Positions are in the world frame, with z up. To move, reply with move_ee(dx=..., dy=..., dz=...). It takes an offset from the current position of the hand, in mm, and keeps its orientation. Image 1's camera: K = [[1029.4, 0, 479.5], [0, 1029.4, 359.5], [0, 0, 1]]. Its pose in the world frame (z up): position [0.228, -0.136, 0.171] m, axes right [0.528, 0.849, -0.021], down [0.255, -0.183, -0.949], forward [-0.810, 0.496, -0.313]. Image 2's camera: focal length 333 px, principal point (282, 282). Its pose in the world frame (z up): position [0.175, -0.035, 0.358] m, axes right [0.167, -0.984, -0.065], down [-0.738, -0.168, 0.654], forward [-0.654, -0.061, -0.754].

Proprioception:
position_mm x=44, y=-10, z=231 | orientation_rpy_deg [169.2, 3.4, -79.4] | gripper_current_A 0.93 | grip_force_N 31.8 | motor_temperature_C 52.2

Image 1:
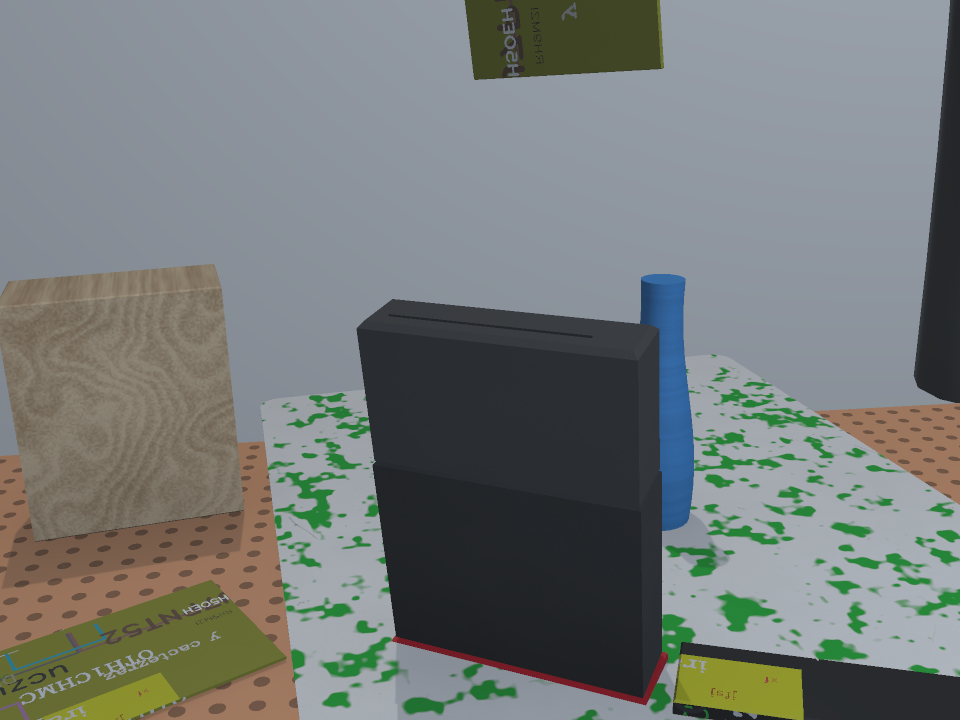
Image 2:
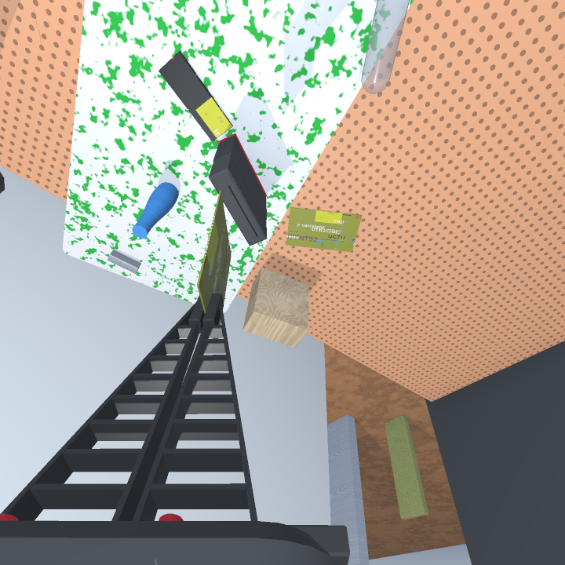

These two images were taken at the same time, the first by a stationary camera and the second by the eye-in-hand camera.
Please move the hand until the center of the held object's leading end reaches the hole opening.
move_ee(dx=-23, dy=-6, dz=-59)
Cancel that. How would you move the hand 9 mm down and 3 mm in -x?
move_ee(dx=-3, dy=0, dz=-9)
